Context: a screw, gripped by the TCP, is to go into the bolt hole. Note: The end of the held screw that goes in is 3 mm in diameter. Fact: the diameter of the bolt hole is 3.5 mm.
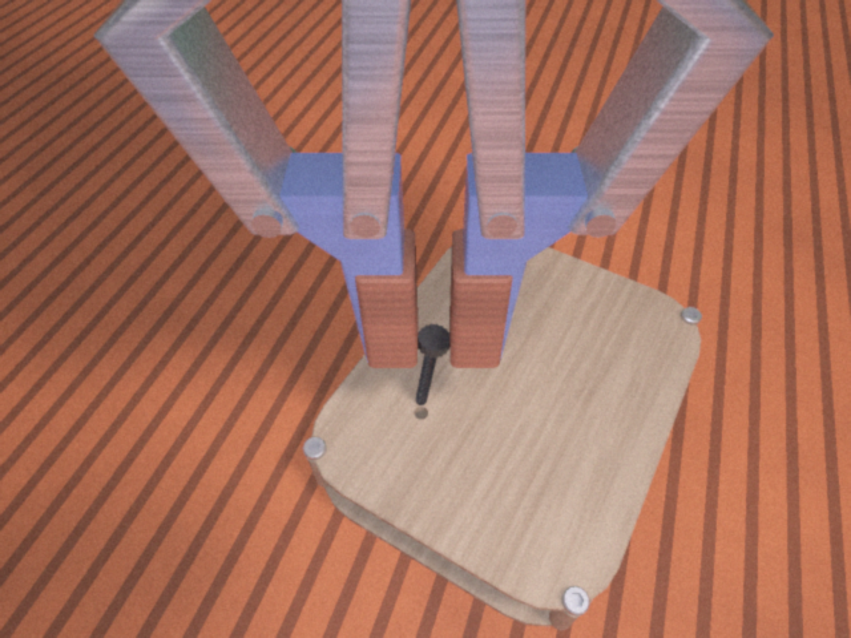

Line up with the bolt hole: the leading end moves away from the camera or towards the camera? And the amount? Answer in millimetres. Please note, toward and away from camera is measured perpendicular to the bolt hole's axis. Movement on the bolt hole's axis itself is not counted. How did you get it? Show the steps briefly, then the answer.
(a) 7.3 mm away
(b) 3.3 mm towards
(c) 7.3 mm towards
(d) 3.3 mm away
Leading end at (421, 400), bolt hole at (421, 413)
Gap along the axis ≈ 0.3 mm
Pushed straight in, it lands at (421, 401)
Its miss has a component of 11.8 px away from the camera
Scale that way ≈ 3.59 px/mm
Offset = 11.8 / 3.59 = 3.3 mm
=> b
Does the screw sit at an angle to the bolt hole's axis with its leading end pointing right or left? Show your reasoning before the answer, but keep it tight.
Leading end at (421, 400)
20 mm back along its center line: (430, 355)
If it were straight, that would be at (419, 355)
The difference has a component of 11.2 px right
At about 4.55 px/mm, that's 11.2 / 4.55 = 2.5 mm
Its rear end leans asin(2.5 / 20) = 7° that way, so its leading end points left
=> left
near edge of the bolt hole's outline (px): (421, 419)
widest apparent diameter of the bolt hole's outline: 14 px
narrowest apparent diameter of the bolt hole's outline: 13 px
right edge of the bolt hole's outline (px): (428, 412)
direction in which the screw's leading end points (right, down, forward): [-0.12, 0.59, 0.80]
